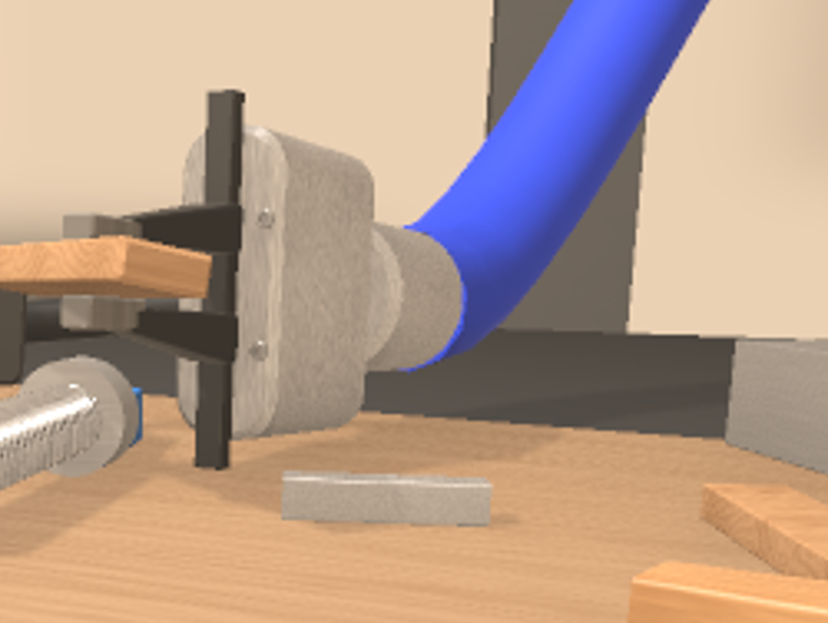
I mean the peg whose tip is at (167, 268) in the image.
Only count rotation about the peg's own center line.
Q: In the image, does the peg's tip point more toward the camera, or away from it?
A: toward
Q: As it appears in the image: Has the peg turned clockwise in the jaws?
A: yes
